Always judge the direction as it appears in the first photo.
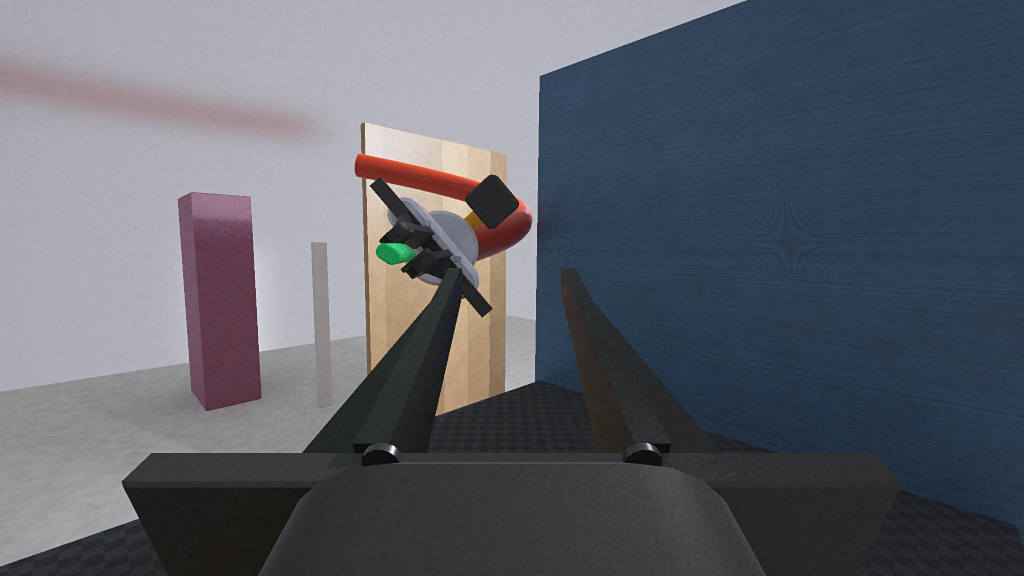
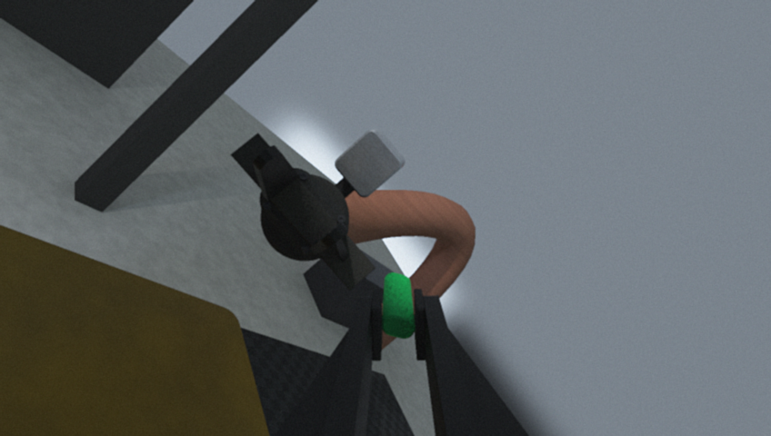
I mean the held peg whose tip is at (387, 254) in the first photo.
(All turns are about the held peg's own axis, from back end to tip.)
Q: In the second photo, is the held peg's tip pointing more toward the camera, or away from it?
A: Away
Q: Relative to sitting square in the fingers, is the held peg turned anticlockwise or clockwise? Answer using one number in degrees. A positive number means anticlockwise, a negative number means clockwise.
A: 16.6
